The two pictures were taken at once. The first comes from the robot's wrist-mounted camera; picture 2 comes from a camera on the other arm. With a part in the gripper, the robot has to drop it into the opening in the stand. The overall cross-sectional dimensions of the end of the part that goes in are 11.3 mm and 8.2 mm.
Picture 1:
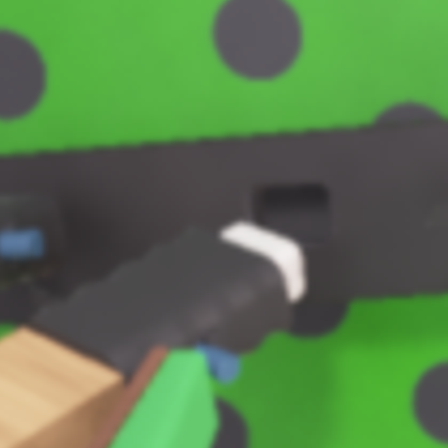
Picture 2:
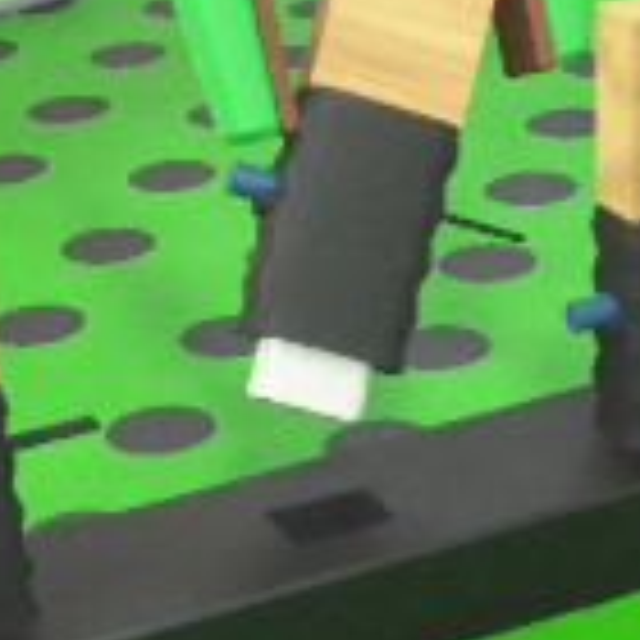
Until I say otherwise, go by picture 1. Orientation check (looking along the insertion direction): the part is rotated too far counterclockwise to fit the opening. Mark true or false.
False
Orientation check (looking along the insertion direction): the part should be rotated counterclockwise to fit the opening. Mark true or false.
True
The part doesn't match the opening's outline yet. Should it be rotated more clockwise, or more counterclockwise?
It should be rotated more counterclockwise.
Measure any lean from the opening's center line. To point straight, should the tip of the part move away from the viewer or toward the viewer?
away
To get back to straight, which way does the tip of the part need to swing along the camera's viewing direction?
Away from the camera
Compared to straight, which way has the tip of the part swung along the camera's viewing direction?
Toward the camera
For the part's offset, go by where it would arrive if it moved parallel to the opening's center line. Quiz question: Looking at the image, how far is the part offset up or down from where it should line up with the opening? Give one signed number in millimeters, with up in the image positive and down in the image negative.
-4.8 mm
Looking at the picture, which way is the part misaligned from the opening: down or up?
Down
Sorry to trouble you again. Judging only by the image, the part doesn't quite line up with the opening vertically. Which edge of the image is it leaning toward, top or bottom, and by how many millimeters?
Bottom, 4.8 mm
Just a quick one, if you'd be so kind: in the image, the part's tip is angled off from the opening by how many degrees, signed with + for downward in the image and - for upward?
-9.0°
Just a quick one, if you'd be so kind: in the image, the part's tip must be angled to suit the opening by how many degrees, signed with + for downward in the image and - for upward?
+9.0°
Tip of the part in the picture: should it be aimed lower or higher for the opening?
lower
